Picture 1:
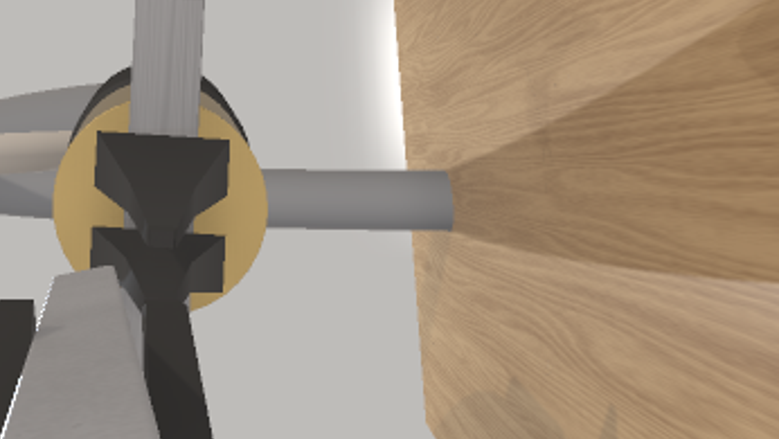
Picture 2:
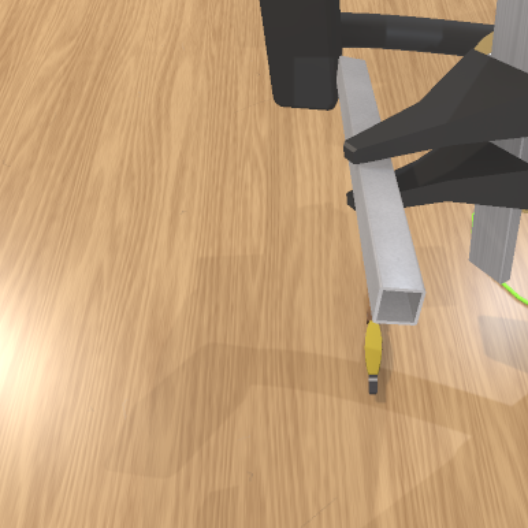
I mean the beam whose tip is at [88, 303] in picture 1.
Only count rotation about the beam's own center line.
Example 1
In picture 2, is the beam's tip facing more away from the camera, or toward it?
toward

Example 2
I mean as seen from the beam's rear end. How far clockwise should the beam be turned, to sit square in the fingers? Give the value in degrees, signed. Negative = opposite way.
+11

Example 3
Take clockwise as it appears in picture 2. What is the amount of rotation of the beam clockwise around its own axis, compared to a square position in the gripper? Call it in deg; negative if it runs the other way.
+11

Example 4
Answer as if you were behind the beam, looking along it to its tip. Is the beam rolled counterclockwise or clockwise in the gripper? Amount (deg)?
11° counterclockwise
